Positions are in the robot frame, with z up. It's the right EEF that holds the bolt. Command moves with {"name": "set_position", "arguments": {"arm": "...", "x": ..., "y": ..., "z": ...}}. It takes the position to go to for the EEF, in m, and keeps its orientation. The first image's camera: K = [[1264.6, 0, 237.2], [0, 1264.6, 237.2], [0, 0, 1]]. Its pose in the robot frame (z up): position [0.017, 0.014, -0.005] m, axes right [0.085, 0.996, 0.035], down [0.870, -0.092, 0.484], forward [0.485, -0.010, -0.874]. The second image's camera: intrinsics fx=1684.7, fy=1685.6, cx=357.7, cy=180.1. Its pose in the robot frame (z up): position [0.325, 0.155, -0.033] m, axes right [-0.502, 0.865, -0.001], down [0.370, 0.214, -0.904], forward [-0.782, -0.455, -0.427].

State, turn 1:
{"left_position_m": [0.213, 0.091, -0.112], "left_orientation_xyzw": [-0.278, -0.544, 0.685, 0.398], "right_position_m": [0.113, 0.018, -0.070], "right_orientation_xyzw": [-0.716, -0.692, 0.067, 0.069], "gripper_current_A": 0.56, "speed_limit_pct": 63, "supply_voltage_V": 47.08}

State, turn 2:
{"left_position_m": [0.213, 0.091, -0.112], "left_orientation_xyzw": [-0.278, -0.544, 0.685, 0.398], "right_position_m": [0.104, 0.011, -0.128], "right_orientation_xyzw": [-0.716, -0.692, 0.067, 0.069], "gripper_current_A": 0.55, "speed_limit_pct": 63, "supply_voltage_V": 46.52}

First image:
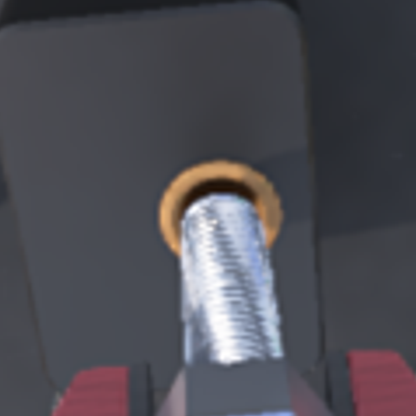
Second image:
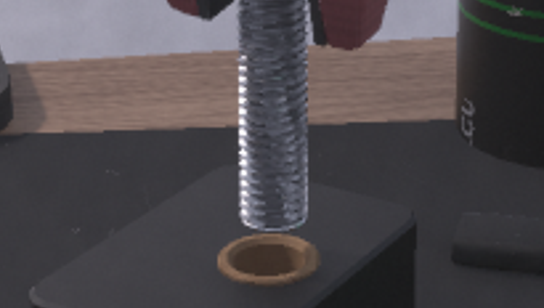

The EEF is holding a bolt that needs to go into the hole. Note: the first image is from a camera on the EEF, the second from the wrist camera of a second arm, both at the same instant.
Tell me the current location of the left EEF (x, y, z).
[0.213, 0.091, -0.112]
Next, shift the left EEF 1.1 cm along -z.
{"name": "set_position", "arguments": {"arm": "left", "x": 0.213, "y": 0.091, "z": -0.123}}
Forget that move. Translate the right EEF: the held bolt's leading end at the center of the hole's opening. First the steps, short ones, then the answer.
Now at [0.104, 0.011, -0.128]
Move by [0.002, 0.000, -0.007]
x: 0.104 + 0.002 = 0.106
y: 0.011 + 0.000 = 0.011
z: -0.128 - 0.007 = -0.135
Answer: {"name": "set_position", "arguments": {"arm": "right", "x": 0.106, "y": 0.011, "z": -0.135}}
